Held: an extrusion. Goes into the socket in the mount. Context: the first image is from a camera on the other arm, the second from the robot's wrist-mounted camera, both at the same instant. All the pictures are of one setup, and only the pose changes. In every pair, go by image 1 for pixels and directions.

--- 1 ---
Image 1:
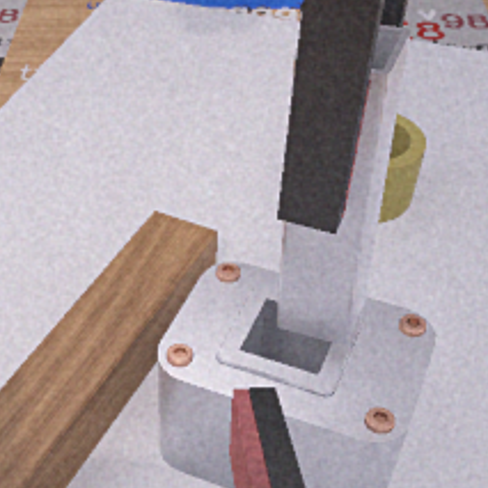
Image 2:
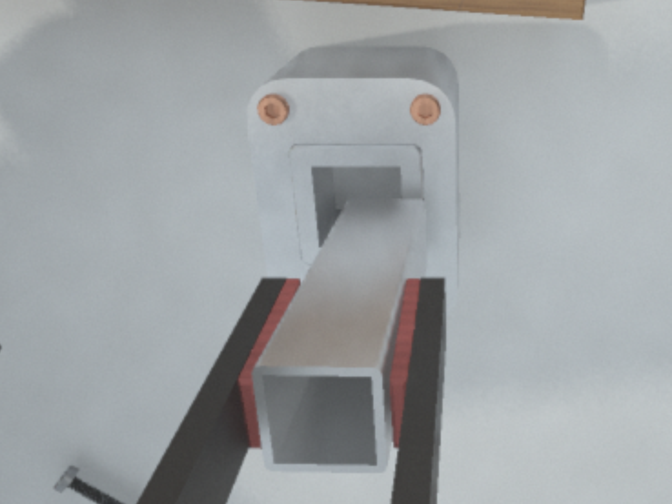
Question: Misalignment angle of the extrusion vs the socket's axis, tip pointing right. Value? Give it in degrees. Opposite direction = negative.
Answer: 3
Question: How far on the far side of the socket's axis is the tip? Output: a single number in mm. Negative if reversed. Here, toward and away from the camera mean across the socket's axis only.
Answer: 5
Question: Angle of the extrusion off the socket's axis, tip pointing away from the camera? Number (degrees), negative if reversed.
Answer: 1
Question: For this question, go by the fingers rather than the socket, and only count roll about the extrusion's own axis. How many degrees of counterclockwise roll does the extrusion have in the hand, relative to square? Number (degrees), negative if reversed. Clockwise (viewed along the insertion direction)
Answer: 0
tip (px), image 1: [321, 312]
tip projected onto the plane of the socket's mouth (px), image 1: [319, 323]
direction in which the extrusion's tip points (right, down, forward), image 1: [0.07, 0.67, 0.74]

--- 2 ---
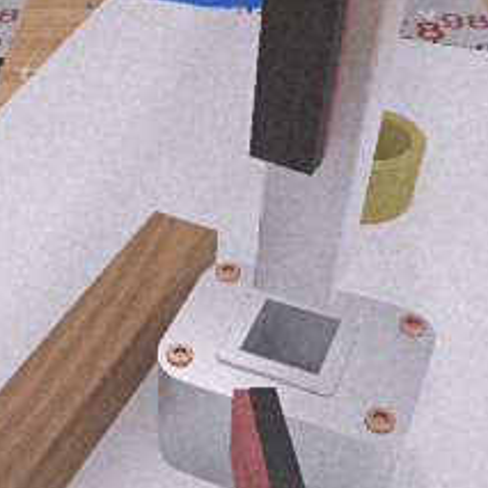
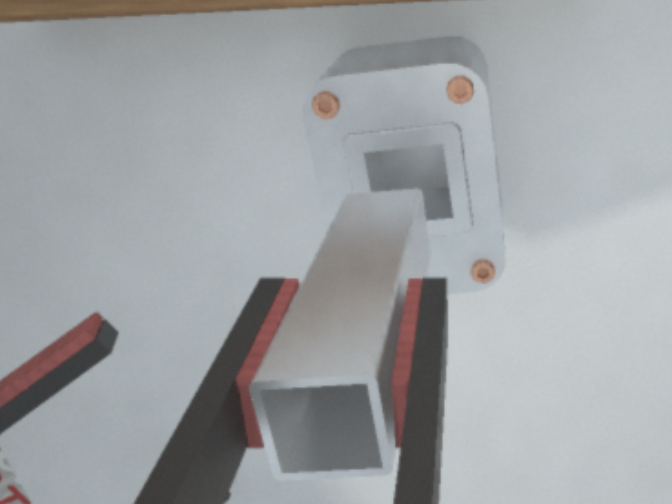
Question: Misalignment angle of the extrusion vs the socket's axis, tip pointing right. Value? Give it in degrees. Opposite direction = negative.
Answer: 0
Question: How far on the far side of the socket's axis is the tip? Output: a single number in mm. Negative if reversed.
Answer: -3
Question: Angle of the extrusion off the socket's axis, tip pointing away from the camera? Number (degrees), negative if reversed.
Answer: 1
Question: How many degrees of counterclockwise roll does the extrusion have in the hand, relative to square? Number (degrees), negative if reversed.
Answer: 5
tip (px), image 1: [302, 274]
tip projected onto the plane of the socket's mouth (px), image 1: [291, 344]
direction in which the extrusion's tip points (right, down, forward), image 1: [0.03, 0.66, 0.75]
